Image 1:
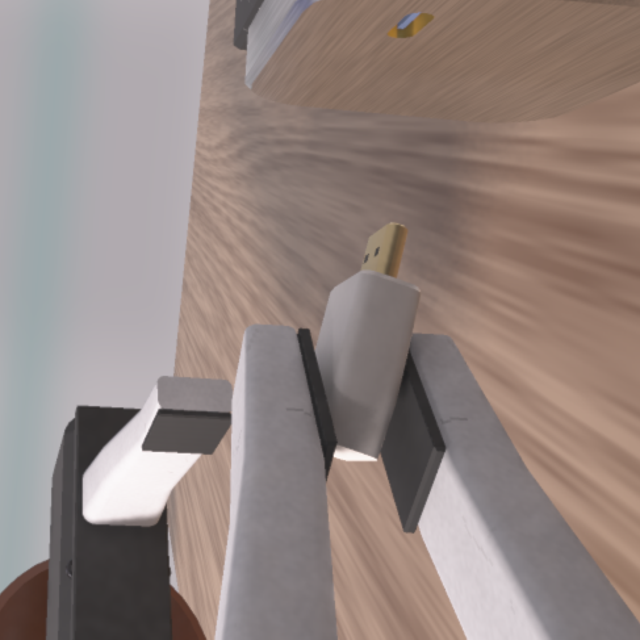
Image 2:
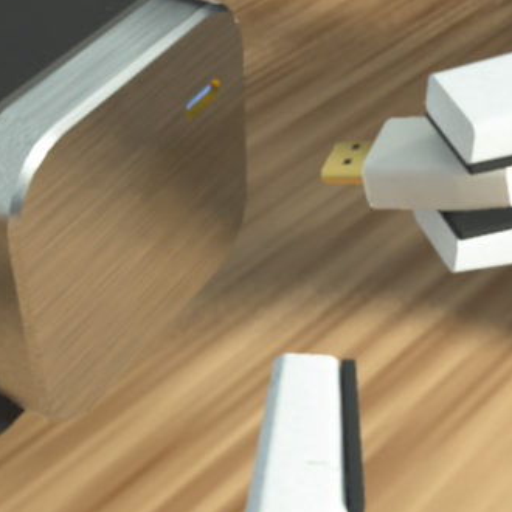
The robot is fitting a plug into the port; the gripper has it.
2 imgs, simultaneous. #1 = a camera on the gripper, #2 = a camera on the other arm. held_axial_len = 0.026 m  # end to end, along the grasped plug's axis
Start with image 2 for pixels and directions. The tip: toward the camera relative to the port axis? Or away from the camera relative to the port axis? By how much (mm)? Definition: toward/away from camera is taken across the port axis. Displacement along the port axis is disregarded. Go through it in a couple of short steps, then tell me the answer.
Image 2: tip at [330, 162], port at [203, 98]
Image 1: tip at [388, 232], port at [409, 25]
Let g be the gap along the axis, d the offset away from image 2's camera, and s the offset downward in image 2
s ≈ 3.0 mm
In image 2 it looks 19.1 mm out along the axis: 0.88 g + 0.47 d = 19.1
In image 1 it looks -1.6 mm across the axis (right is positive): 0.85 d + 0.53 s = -1.6
Solving: g = 23.7 mm, d = -3.8 mm
Answer: Toward, 3.8 mm

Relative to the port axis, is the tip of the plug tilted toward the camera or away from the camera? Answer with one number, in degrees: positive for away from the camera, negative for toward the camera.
+2

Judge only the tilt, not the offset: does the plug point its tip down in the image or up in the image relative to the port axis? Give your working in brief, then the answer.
Tip at [330, 162]
10 mm back along its center line: [400, 162]
If it were straight, that would be at [397, 183]
The difference has a component of 21.4 px up in the image
At about 7.56 px/mm, that's 21.4 / 7.56 = 2.8 mm
Its tail end leans asin(2.8 / 10) = 16° that way, so its tip points down in the image
Answer: Down

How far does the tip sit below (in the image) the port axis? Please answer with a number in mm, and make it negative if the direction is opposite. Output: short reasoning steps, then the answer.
Tip at [330, 162], port at [203, 98]
Gap along the axis ≈ 23.6 mm
Pushed straight in, it lands at [184, 115]
Its miss has a component of 20.8 px down in the image
Scale that way ≈ 6.87 px/mm
Offset = 20.8 / 6.87 = 3.0 mm
Answer: +3.0

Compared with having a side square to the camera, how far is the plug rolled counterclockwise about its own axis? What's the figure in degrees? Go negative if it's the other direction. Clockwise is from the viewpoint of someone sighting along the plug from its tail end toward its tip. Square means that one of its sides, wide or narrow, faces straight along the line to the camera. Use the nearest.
+33

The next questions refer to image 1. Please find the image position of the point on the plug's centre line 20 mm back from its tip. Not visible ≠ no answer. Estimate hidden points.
[347, 398]

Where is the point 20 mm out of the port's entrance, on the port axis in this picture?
[404, 196]

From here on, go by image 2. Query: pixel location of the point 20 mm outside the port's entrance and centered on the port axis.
[323, 136]

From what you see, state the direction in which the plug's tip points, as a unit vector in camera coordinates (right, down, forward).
[-0.90, 0.00, 0.43]

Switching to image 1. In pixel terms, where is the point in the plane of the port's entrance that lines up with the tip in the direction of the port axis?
[395, 38]

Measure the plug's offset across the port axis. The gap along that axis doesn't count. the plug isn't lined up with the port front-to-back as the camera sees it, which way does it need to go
forward, toward the camera

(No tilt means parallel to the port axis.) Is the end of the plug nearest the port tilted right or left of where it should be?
right
